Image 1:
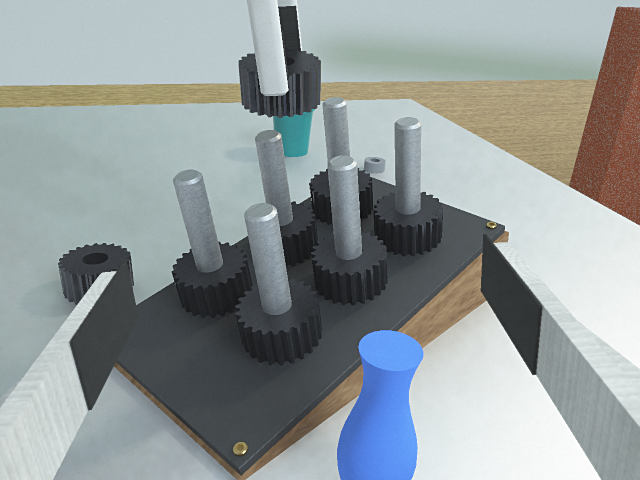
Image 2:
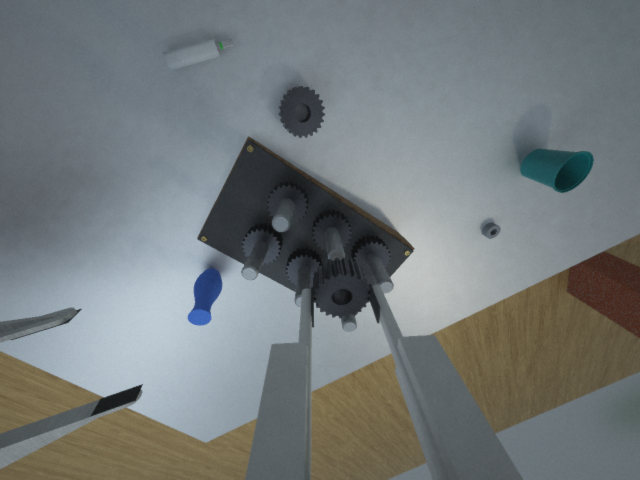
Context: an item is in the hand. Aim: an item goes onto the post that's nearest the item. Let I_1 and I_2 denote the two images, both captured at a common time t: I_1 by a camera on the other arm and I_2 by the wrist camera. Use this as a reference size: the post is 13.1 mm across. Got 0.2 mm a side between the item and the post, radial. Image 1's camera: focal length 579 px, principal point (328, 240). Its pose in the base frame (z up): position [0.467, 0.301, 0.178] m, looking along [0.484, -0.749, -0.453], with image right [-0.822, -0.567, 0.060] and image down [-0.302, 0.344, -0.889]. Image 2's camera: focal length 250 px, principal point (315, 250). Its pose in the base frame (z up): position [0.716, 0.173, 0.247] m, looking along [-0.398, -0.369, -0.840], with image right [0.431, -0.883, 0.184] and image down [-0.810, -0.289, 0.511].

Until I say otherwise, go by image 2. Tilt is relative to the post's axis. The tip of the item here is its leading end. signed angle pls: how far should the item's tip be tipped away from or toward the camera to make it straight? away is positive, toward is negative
+5°
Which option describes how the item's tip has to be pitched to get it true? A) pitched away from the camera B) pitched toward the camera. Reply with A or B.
A
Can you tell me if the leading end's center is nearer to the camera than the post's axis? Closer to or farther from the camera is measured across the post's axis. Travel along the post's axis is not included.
No
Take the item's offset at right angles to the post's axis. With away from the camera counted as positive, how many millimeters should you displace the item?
-9 mm
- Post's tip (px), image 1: (267, 134)
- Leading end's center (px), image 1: (281, 101)
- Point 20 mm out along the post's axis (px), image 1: (261, 95)
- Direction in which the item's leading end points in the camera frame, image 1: [-0.01, 0.81, 0.59]
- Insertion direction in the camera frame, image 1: [0.08, 0.81, 0.58]
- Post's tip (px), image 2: (336, 257)
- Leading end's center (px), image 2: (339, 279)
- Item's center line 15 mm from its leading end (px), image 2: (341, 293)
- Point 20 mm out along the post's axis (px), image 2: (339, 270)
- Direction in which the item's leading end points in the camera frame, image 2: [-0.02, -0.50, 0.87]
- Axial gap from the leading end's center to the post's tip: 17 mm
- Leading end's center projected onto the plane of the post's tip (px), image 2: (337, 268)
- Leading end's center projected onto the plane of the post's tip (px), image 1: (285, 133)
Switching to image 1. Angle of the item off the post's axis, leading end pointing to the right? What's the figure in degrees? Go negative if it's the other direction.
-5
